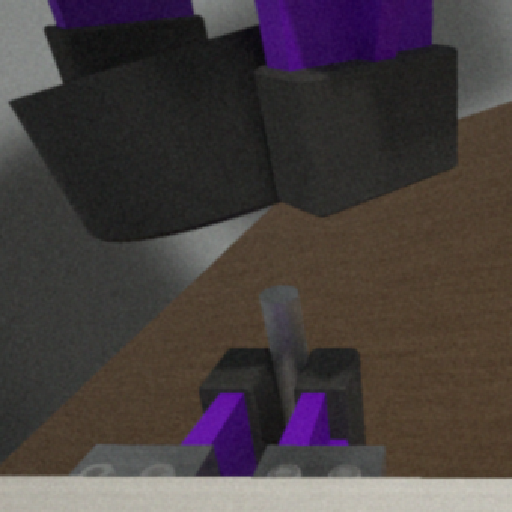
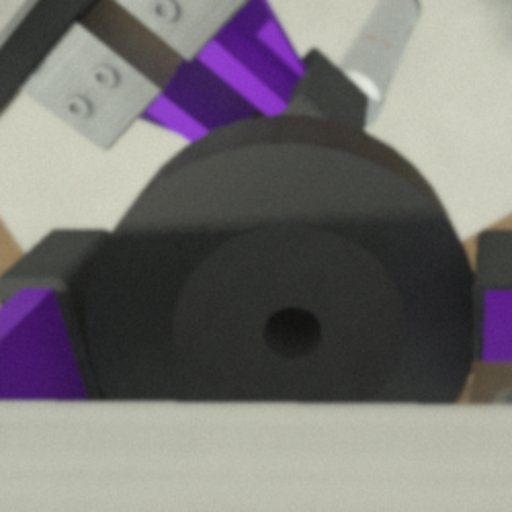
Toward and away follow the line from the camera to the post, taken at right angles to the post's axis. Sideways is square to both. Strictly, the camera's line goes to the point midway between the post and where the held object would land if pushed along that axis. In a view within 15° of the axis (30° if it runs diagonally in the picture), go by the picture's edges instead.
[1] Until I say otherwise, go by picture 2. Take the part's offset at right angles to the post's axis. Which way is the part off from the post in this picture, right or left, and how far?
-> Right, 5.0 mm
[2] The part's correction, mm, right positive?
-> -5.0 mm
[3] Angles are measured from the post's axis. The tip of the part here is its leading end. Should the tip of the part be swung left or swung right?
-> It should be swung right.
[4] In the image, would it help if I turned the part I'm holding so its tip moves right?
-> Yes
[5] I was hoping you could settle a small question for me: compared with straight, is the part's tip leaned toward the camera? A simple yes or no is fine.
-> No
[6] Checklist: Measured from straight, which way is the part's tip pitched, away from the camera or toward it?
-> The tip is pitched 12.9° away from the camera.
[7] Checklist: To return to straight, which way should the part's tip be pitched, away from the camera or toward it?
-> The tip should be pitched 12.9° toward the camera.
